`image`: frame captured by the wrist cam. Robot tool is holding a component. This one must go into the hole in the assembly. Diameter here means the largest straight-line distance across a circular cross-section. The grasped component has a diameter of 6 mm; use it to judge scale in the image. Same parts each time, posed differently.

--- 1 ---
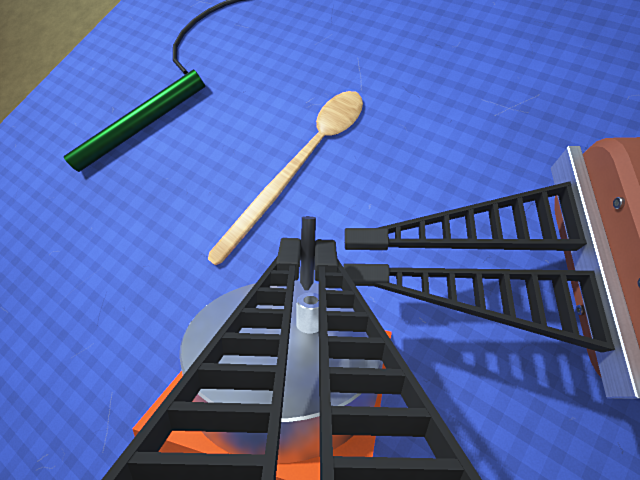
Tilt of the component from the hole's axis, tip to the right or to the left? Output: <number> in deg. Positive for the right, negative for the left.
0
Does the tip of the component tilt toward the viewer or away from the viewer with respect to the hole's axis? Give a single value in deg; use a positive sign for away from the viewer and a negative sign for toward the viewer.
-11
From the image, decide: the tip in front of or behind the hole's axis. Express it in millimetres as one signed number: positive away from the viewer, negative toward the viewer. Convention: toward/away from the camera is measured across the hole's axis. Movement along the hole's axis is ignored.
-1

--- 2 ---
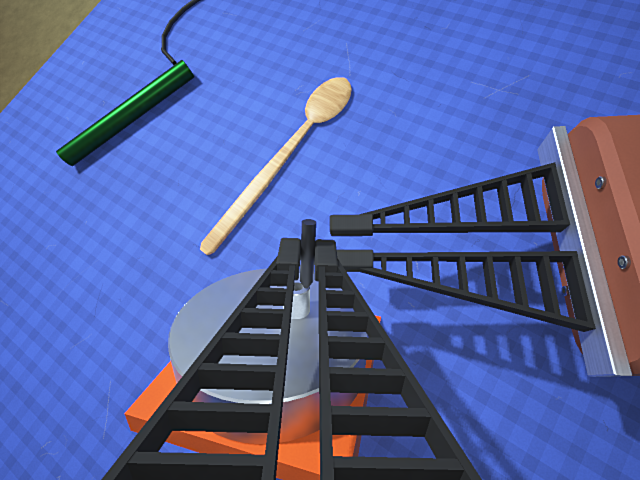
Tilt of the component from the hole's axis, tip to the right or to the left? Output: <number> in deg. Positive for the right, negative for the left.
-2
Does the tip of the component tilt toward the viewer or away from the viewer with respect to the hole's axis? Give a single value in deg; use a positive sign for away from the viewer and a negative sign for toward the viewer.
0
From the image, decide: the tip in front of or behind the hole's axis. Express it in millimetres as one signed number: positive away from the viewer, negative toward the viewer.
-2

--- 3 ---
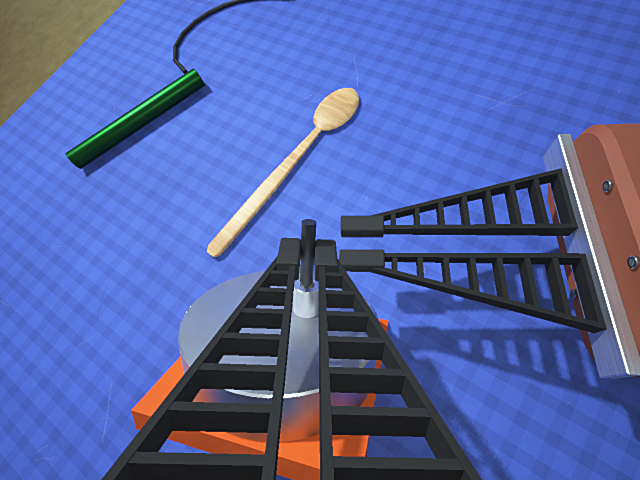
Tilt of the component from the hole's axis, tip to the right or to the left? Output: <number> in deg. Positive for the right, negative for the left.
-1
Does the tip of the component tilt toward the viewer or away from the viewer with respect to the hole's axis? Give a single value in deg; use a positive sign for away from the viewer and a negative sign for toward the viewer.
3
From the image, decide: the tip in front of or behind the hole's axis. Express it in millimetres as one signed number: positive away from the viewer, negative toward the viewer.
-2

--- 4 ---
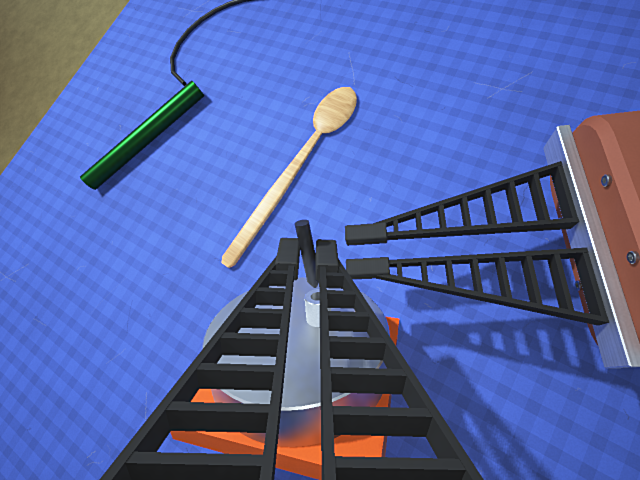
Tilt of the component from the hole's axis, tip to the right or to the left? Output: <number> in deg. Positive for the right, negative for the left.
7
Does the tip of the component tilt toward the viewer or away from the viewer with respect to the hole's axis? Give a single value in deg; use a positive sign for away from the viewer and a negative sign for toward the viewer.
0
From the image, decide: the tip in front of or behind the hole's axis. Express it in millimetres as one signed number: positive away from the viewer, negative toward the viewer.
-6

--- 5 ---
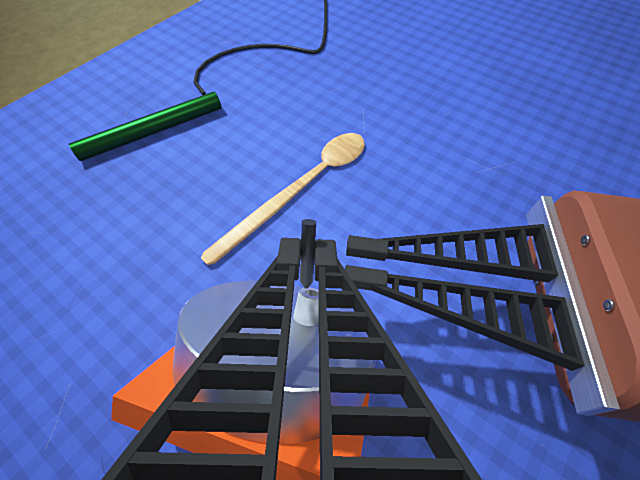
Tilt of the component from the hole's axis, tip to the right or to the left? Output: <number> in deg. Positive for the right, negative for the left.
8
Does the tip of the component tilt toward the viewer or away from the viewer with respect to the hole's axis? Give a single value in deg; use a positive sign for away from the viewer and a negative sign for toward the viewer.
12
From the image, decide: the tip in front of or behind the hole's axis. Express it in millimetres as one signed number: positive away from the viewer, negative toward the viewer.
-4

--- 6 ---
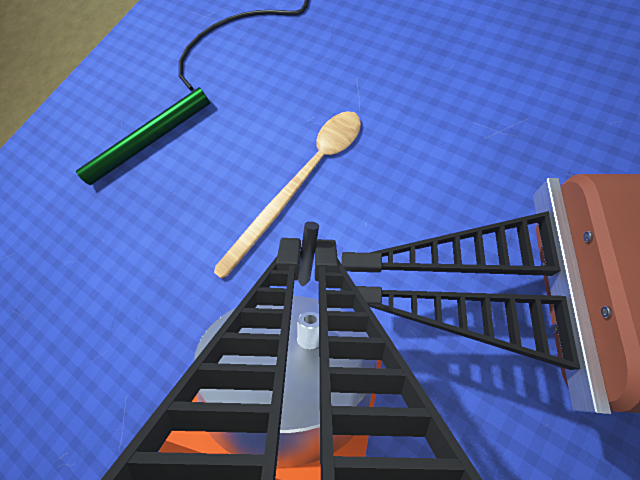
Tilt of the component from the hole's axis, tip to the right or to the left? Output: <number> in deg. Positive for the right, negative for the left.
-5
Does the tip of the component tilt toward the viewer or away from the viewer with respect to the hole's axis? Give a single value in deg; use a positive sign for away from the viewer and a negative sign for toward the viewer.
7
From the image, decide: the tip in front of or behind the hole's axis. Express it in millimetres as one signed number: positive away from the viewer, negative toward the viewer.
-4

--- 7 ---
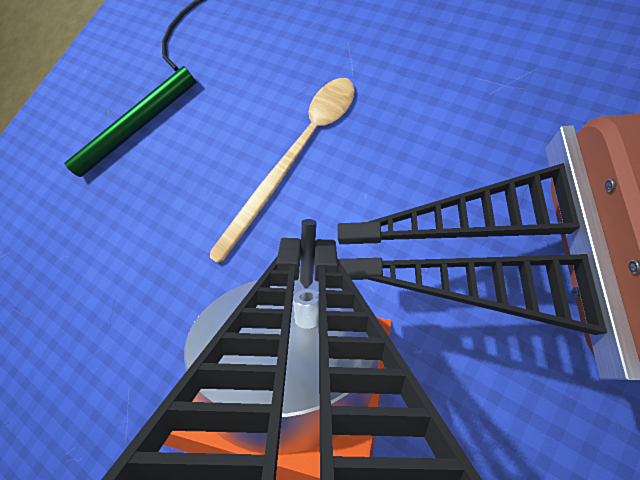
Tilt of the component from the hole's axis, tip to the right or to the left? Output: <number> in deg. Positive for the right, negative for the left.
-4
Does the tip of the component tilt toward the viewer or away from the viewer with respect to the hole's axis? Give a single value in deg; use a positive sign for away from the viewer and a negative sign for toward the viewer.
-1
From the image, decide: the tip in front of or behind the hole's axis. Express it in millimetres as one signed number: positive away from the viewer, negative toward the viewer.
-1

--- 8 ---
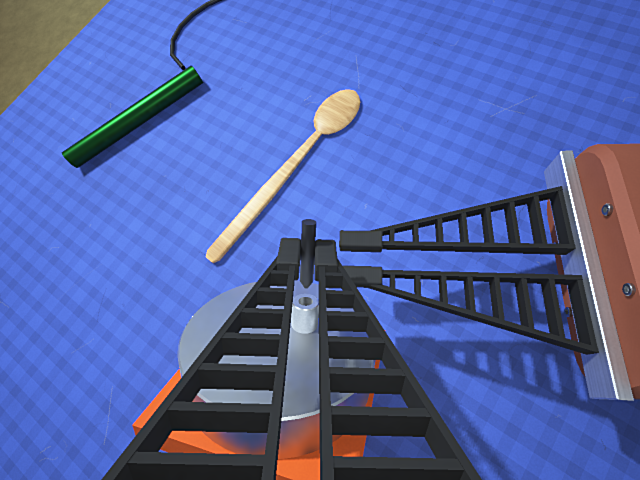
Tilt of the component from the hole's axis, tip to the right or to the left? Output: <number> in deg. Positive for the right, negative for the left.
0
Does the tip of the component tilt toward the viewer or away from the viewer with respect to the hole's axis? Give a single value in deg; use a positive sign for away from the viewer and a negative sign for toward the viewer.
0
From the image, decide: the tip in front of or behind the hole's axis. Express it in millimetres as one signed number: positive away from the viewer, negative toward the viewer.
0
